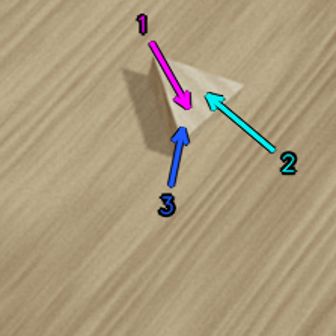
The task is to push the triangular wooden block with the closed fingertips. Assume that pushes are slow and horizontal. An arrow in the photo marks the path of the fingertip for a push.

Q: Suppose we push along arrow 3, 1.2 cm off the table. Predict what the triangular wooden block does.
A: It slides along with almost no turn.
